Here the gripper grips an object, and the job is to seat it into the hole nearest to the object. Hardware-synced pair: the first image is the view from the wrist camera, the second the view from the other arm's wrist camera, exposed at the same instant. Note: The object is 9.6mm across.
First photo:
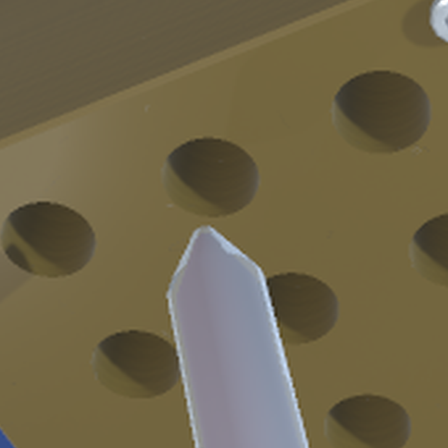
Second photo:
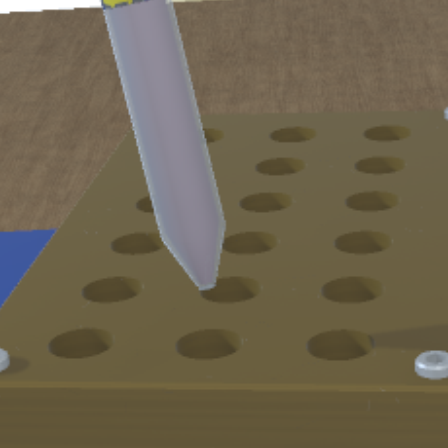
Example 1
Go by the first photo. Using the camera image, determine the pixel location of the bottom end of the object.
(204, 235)

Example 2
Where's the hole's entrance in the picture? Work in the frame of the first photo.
(210, 178)

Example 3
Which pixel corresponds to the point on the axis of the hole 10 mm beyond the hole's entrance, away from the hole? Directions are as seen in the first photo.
(203, 235)

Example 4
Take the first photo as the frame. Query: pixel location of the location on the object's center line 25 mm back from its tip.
(243, 409)

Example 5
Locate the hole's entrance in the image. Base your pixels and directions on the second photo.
(209, 343)

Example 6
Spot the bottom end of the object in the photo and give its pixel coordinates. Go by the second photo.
(207, 287)

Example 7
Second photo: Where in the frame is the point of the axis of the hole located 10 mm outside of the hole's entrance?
(203, 282)

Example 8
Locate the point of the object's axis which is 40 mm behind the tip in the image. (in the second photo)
(140, 16)

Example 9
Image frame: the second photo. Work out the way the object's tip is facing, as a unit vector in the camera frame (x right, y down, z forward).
[0.22, 0.93, 0.29]

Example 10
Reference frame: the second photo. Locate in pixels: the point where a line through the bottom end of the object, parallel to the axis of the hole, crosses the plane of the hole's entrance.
(212, 341)

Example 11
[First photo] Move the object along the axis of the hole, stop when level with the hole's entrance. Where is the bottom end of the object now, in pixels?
(211, 184)

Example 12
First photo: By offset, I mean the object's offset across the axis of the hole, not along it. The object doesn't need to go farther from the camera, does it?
No, it doesn't.

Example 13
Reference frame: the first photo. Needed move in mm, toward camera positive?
0.8 mm

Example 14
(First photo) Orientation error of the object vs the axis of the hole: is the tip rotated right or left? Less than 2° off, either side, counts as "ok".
left

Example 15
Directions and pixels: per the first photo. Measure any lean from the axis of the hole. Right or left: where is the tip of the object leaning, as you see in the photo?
left

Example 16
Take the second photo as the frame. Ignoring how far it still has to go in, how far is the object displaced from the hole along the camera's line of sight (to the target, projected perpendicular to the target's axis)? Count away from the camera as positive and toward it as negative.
+0.7 mm
